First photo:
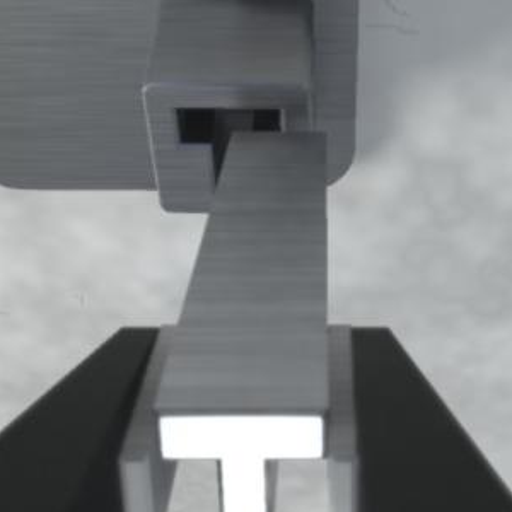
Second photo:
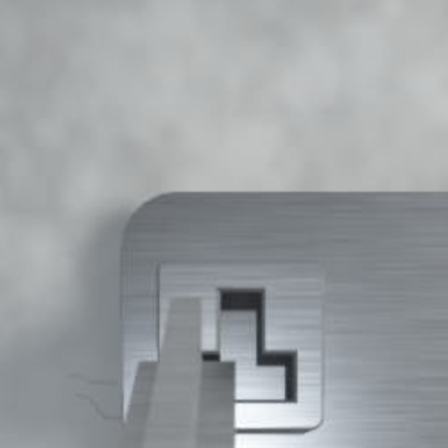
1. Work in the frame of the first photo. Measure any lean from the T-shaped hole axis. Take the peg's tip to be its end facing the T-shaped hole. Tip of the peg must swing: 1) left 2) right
1
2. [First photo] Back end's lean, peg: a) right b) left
b
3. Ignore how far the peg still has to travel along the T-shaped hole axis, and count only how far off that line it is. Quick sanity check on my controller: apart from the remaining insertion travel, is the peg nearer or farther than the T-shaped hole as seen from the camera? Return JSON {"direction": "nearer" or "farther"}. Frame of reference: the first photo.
{"direction": "nearer"}
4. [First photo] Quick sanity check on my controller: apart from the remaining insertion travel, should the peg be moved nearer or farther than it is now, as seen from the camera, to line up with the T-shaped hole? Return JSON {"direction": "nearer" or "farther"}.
{"direction": "farther"}
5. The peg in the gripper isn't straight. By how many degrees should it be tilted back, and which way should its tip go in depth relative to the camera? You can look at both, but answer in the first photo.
22.7°, tip toward the camera
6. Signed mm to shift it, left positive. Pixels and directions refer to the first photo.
8 mm
